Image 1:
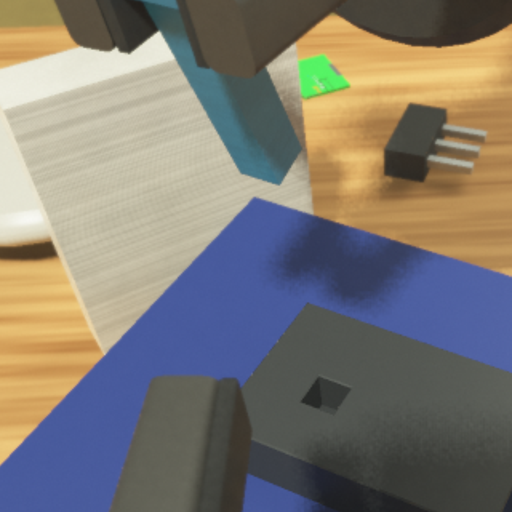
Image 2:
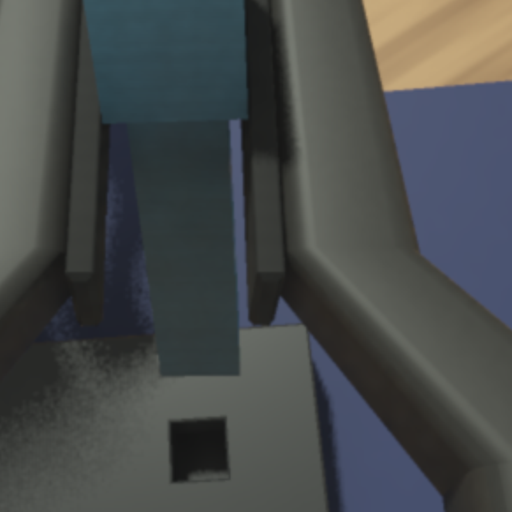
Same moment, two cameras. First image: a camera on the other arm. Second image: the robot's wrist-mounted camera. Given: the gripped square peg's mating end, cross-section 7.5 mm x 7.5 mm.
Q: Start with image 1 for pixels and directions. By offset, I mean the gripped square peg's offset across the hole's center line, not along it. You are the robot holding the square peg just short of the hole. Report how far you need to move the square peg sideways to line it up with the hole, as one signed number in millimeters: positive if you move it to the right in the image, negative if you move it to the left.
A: +4.3 mm
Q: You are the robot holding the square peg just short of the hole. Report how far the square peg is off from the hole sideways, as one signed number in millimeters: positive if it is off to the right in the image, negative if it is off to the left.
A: -4.3 mm
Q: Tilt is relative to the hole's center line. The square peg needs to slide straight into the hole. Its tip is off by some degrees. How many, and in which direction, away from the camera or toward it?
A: 15 degrees, away from the camera.
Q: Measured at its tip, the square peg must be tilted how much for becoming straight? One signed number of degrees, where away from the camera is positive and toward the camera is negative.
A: -15°
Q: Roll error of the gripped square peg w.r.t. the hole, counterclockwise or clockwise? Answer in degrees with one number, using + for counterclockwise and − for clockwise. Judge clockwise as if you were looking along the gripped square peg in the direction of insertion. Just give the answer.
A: -2
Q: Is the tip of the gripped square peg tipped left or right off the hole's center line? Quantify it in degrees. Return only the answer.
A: right, 13 degrees
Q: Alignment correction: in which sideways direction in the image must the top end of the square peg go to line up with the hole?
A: Right
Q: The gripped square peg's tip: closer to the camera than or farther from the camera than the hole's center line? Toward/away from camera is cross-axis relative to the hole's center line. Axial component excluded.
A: farther
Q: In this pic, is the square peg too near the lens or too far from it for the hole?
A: Too far
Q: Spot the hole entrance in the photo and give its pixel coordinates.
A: (325, 394)
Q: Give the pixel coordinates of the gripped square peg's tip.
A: (272, 163)
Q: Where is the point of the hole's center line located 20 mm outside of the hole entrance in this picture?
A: (318, 327)
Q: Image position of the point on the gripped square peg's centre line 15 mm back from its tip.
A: (238, 95)
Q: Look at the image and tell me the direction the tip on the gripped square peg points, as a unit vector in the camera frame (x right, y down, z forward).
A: [0.18, 0.38, 0.91]
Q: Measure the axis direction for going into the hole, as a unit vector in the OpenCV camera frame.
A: [0.00, 0.63, 0.78]
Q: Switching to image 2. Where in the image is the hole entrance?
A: (198, 449)
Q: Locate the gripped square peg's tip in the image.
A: (201, 344)
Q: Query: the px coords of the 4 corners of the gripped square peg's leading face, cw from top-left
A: (168, 316), (234, 314), (235, 373), (166, 374)
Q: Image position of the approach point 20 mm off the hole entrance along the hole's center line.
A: (185, 422)
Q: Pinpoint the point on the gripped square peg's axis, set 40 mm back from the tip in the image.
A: (172, 28)
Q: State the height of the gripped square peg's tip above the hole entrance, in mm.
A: 55.9 mm
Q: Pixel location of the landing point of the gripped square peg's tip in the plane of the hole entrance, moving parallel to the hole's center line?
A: (232, 443)
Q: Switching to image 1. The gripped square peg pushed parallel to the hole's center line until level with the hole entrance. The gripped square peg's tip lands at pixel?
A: (304, 388)
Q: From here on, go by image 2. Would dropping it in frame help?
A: Yes
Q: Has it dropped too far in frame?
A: No
